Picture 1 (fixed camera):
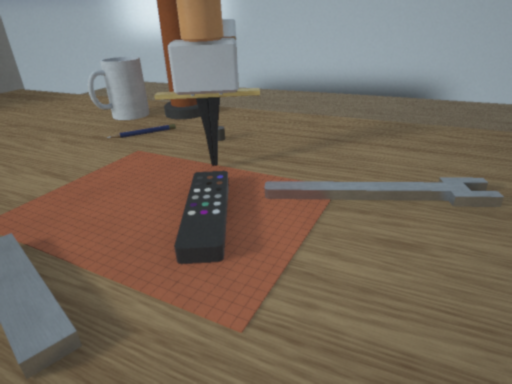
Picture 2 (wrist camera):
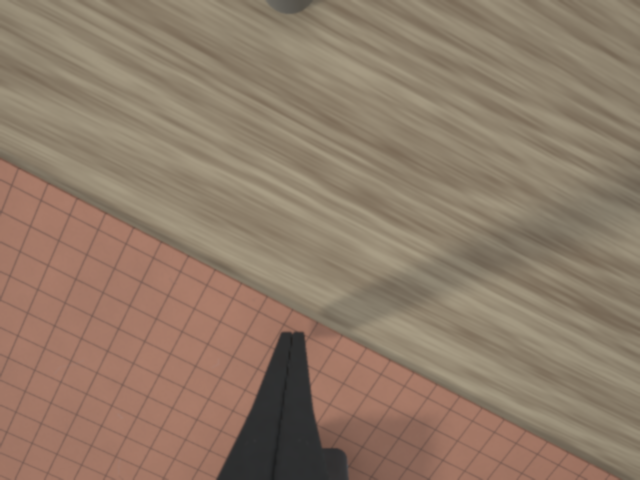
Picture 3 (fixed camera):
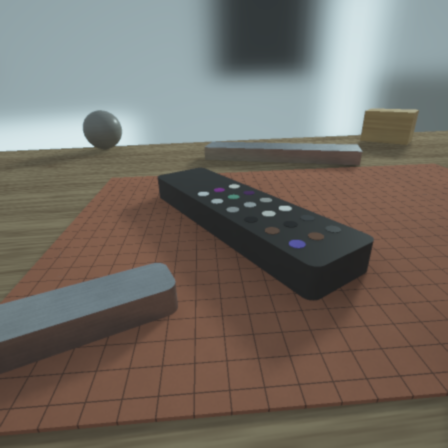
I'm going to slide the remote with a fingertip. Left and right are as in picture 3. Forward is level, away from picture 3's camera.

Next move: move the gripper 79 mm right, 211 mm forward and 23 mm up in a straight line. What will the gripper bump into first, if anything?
Nothing
